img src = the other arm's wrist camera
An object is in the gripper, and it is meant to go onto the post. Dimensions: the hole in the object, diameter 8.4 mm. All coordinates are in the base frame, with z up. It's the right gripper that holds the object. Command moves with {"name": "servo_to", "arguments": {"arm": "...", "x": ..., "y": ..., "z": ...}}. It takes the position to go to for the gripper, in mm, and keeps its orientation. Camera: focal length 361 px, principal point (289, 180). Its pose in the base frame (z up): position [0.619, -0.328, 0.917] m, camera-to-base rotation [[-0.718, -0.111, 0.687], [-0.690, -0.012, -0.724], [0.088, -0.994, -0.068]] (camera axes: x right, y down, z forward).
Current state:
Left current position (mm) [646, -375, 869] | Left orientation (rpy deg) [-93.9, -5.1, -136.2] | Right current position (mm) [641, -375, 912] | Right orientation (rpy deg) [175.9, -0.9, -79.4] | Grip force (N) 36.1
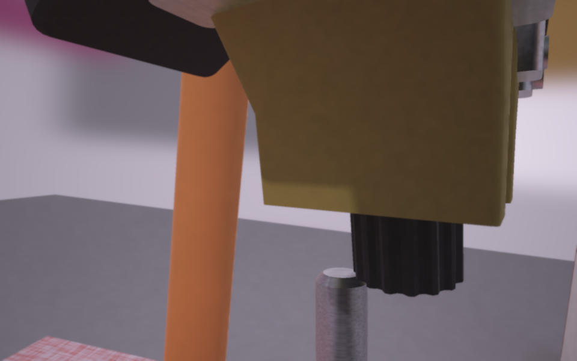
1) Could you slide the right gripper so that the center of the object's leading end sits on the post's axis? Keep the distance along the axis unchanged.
{"name": "servo_to", "arguments": {"arm": "right", "x": 650, "y": -372, "z": 911}}
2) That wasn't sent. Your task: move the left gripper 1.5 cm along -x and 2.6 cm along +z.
{"name": "servo_to", "arguments": {"arm": "left", "x": 631, "y": -375, "z": 895}}
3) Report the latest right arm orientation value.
[175.9, -0.9, -79.4]
